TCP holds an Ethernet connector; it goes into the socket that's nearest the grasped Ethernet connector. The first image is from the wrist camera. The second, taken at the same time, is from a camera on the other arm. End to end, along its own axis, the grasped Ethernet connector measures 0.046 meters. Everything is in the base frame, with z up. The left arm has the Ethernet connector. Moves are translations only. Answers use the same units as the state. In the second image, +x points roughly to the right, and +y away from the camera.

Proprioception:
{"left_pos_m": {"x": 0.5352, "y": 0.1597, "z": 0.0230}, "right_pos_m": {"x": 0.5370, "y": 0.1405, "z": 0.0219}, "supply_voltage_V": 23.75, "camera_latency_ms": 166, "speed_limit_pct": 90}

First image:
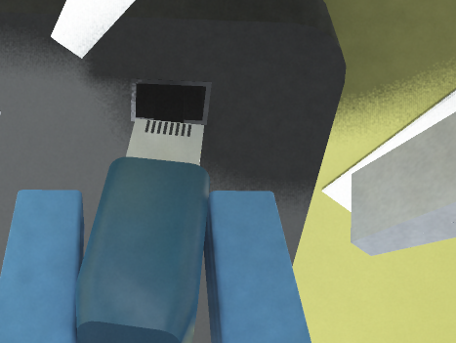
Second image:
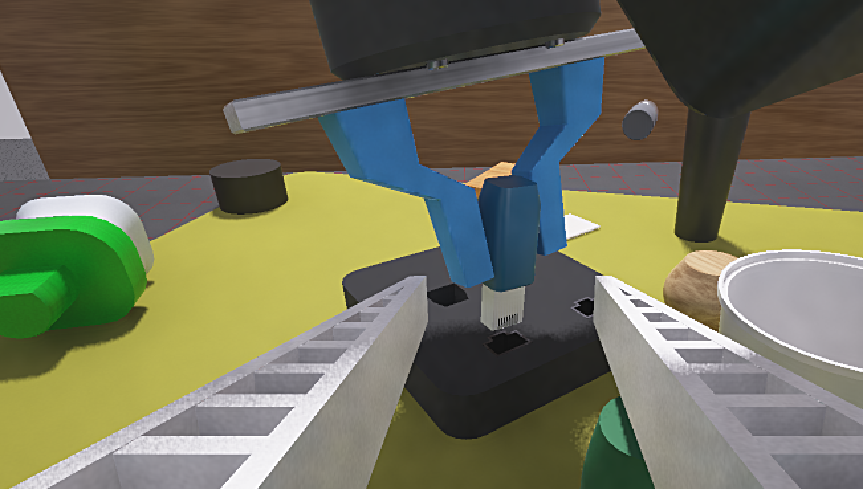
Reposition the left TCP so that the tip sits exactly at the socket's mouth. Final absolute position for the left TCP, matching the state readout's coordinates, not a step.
{"x": 0.5372, "y": 0.1577, "z": 0.0165}
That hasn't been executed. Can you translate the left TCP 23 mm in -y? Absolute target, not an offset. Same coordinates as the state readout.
{"x": 0.5352, "y": 0.1367, "z": 0.0230}
